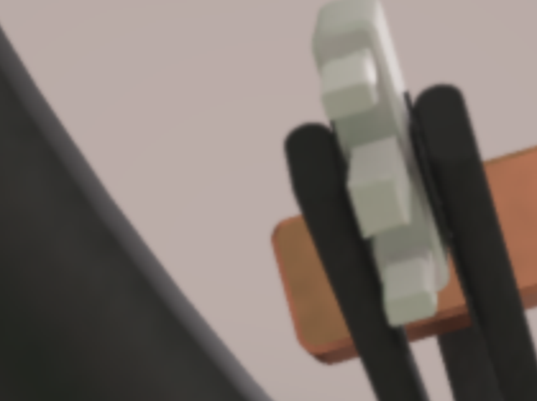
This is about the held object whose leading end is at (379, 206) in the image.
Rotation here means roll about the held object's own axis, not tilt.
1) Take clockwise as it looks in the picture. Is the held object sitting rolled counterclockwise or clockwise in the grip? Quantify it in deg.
0°

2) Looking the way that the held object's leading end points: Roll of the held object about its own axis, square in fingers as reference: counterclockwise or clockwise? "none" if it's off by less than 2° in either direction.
none
